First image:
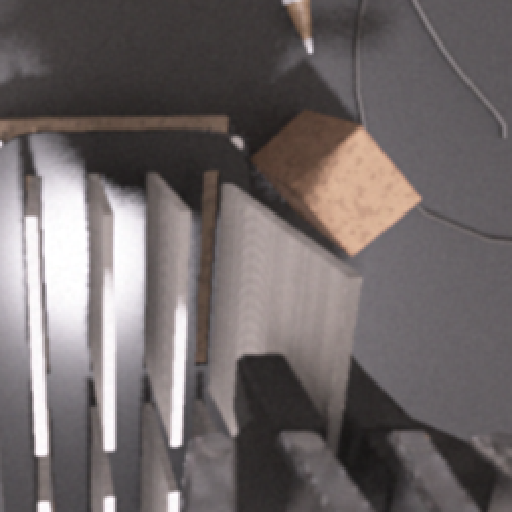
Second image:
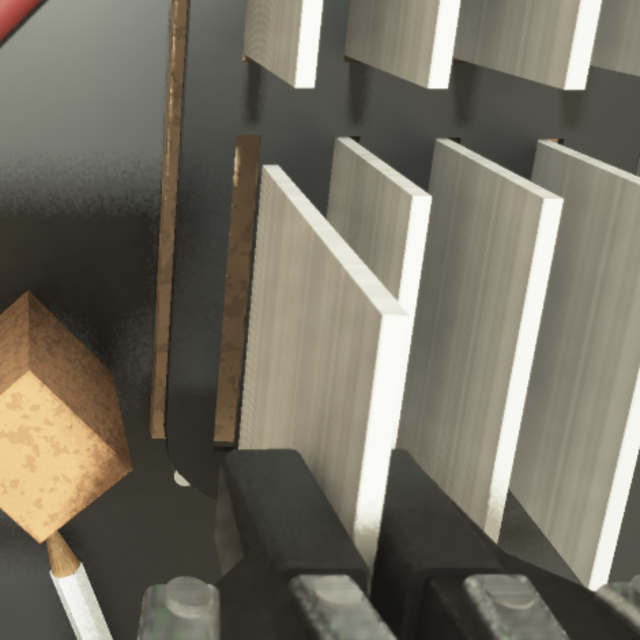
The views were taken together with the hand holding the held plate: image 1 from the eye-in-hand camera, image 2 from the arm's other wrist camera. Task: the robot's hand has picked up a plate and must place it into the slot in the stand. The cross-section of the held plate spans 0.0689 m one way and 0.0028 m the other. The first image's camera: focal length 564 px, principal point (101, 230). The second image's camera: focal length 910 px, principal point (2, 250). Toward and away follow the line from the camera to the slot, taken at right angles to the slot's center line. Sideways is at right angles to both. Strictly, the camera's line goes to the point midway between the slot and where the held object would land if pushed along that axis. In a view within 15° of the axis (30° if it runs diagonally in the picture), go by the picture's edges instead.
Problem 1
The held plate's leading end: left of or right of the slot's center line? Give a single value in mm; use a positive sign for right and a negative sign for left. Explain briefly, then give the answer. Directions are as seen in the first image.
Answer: Leading end at (219, 292), slot at (206, 273)
Gap along the axis ≈ 18.2 mm
Pushed straight in, it lands at (203, 271)
Its miss has a component of 2.8 px left
Scale that way ≈ 2.88 px/mm
Offset = 2.8 / 2.88 = 1.0 mm
=> -1.0
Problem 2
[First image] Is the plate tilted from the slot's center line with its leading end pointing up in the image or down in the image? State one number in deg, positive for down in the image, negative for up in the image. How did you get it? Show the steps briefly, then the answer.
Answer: Leading end at (219, 292)
50 mm back along its center line: (285, 382)
If it were straight, that would be at (285, 382)
The difference has a component of 0.0 px down in the image
At about 3.9 px/mm, that's 0.0 / 3.9 = 0.0 mm
Its rear end leans asin(0.0 / 50) = 0° that way
=> 0
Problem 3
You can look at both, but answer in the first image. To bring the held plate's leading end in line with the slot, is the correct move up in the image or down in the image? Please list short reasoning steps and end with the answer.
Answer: Leading end at (219, 292), slot at (206, 273)
Gap along the axis ≈ 18.2 mm
Pushed straight in, it lands at (203, 271)
Its miss has a component of 2.9 px up in the image
Scale that way ≈ 2.74 px/mm
Offset = 2.9 / 2.74 = 1.1 mm
=> Down
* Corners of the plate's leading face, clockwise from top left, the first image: (221, 184), (231, 184), (217, 388), (209, 389)
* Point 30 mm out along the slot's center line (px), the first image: (234, 312)
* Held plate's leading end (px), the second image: (254, 342)
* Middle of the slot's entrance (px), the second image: (235, 302)
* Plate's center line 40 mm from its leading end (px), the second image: (299, 450)
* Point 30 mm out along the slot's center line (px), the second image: (260, 363)
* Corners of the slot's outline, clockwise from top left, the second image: (236, 134), (261, 135), (234, 452), (213, 451)
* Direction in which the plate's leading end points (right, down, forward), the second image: [0.09, -0.31, 0.95]
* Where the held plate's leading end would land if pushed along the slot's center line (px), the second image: (240, 307)
